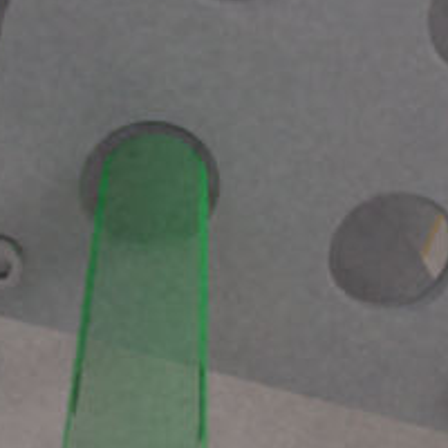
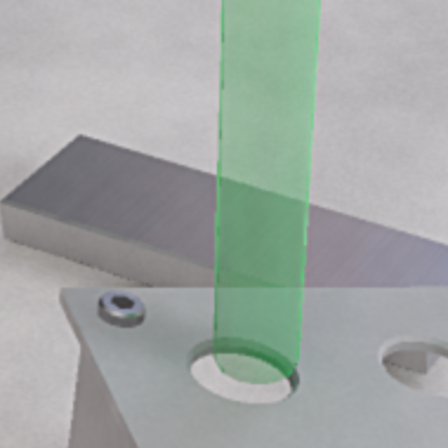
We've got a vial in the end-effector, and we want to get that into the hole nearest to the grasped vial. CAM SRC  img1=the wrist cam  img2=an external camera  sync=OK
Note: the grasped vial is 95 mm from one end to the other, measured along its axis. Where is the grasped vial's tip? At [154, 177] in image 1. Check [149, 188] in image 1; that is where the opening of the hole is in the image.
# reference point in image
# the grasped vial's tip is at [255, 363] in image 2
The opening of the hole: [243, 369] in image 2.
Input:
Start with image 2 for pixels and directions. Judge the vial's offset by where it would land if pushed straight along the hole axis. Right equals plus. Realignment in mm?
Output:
-1.2 mm
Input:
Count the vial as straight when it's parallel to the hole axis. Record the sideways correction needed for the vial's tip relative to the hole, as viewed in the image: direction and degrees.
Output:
Left, 8°
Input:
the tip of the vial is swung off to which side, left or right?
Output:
right
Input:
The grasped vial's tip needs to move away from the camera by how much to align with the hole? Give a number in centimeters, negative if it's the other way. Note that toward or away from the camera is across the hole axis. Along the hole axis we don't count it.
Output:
-0.07
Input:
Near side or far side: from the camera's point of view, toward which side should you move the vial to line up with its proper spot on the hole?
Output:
Near side
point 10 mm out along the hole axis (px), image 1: [157, 232]
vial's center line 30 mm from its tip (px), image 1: [140, 370]
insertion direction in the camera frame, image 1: [-0.02, -0.43, 0.90]
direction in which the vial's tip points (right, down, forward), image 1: [0.08, -0.51, 0.85]
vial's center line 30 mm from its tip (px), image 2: [266, 100]
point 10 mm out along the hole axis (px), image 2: [259, 291]
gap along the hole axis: 0.08 cm
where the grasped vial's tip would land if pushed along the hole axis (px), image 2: [254, 369]
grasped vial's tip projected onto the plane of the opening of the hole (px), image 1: [153, 174]
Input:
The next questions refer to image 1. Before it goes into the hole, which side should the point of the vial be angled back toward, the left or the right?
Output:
It should be angled back toward the left.
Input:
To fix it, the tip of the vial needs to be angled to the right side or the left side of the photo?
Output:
It needs to be angled to the left side.
